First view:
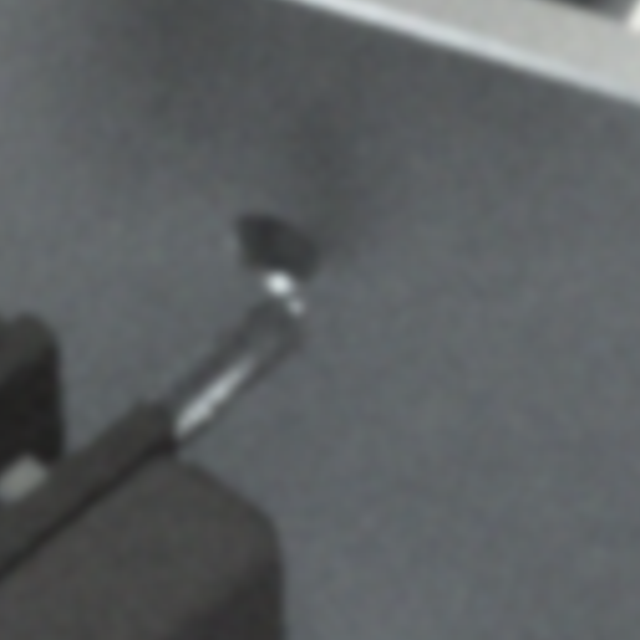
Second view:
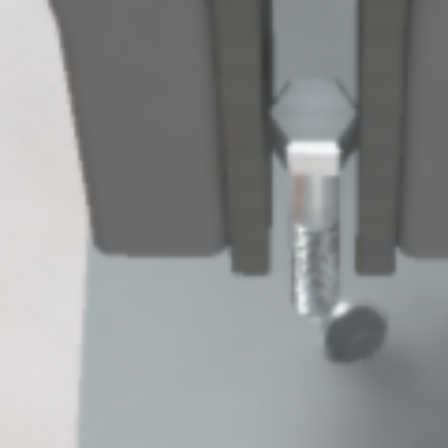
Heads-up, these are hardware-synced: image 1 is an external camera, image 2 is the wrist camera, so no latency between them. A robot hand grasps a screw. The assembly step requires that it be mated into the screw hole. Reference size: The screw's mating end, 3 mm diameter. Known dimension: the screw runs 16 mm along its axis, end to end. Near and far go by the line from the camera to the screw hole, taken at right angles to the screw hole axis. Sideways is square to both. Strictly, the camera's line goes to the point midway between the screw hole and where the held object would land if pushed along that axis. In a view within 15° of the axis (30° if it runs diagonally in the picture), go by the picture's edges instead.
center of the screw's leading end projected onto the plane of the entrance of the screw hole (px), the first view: [312, 281]
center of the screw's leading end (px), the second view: [315, 300]

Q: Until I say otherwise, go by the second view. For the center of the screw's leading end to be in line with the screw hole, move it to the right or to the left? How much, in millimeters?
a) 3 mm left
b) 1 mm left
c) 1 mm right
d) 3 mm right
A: c
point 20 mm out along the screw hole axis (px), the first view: [84, 596]
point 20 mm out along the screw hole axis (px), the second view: [224, 115]
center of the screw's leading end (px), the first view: [291, 319]
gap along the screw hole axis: 2 mm
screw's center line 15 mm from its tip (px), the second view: [313, 130]
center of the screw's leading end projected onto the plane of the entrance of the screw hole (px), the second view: [328, 321]

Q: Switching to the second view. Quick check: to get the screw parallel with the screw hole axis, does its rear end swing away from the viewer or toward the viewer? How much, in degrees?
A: away, 10°

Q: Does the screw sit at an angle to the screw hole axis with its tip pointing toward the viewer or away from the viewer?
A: away
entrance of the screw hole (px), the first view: [276, 253]

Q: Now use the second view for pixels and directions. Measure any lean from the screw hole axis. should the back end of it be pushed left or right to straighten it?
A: left

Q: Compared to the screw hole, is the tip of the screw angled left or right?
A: Left.

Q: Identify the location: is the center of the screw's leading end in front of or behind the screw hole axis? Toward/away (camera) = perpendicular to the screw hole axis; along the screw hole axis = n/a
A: behind
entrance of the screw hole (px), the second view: [353, 331]

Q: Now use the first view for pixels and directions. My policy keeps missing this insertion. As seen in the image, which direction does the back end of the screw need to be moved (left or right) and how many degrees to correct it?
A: Right, 20 degrees
